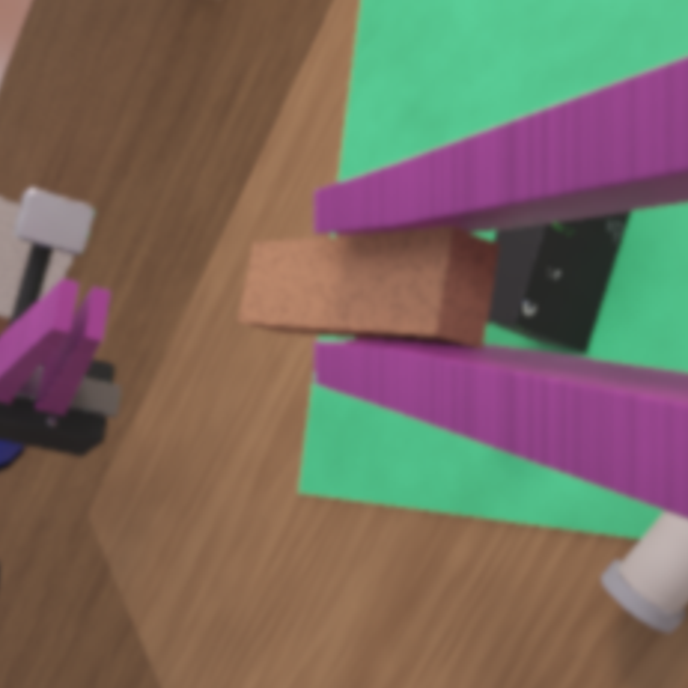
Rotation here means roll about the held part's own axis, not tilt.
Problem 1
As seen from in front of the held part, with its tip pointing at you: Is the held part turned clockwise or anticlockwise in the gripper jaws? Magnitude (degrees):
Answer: Anticlockwise, 13.4°
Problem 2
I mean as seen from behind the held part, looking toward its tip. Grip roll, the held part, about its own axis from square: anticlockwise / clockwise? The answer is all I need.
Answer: Clockwise
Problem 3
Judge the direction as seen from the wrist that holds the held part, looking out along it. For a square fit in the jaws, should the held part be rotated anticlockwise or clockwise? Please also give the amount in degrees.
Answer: Anticlockwise, 13.4°
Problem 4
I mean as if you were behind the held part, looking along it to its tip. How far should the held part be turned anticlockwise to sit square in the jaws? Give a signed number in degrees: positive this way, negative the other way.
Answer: 13.4
